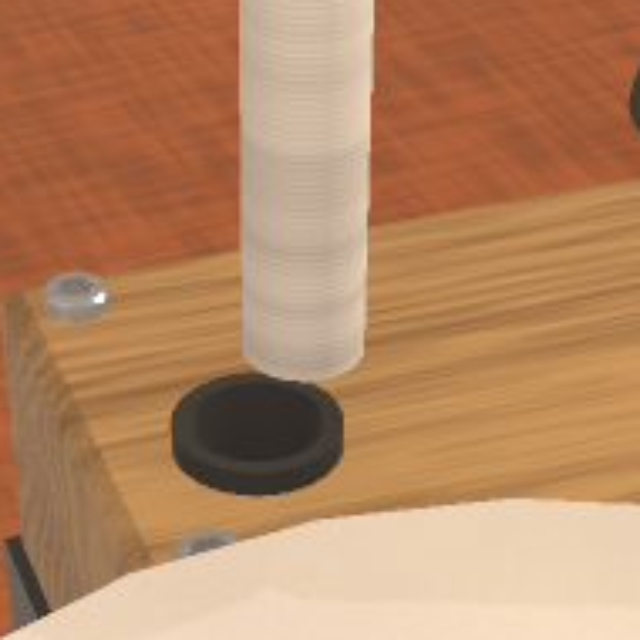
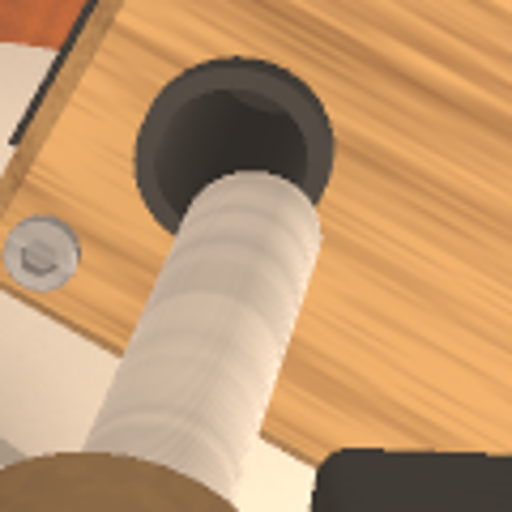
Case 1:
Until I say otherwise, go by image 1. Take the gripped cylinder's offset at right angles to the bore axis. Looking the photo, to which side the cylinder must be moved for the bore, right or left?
Left
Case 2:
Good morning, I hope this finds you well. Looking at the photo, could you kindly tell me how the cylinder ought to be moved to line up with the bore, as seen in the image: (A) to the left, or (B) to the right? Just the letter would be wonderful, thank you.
A
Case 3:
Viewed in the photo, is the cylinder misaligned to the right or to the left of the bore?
Right
